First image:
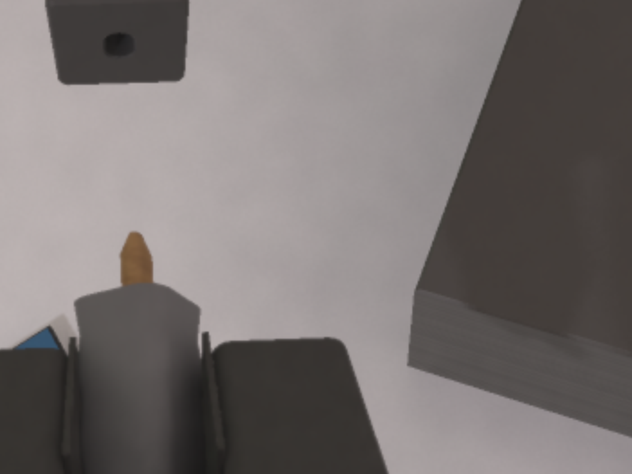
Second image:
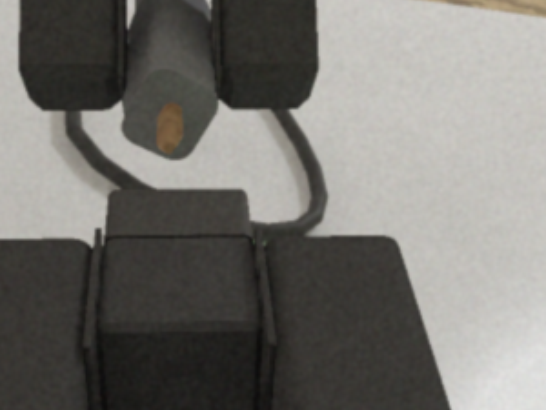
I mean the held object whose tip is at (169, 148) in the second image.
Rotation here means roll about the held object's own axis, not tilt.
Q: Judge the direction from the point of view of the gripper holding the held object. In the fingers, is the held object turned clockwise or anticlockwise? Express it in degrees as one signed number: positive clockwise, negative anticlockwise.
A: -29
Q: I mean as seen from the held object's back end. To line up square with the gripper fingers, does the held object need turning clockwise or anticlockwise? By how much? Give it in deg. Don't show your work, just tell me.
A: Clockwise, 29 degrees
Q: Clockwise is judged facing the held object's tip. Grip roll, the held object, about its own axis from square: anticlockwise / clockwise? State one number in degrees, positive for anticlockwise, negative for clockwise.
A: -29
